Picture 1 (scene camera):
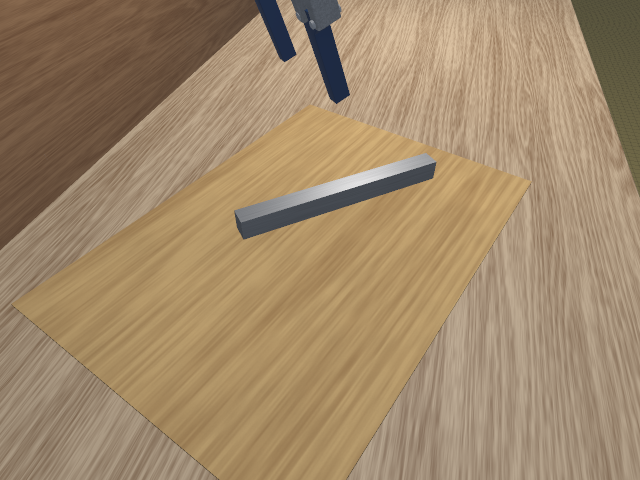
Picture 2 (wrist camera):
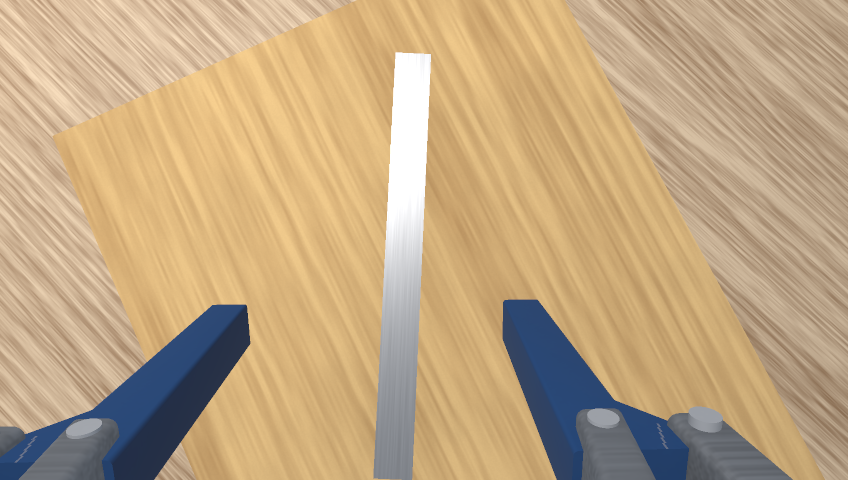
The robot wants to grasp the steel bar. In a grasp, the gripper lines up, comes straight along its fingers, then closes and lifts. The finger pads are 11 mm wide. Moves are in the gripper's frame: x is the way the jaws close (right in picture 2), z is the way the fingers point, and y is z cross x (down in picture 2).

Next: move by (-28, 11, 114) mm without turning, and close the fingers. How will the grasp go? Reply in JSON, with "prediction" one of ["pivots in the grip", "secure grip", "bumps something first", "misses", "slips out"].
{"prediction": "bumps something first"}

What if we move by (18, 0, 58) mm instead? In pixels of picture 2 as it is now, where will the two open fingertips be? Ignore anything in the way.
(345, 263) and (527, 260)

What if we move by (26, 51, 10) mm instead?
(361, 473) and (580, 468)

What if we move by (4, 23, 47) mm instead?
(306, 335) and (493, 332)

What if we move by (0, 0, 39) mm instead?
(284, 279) and (484, 275)
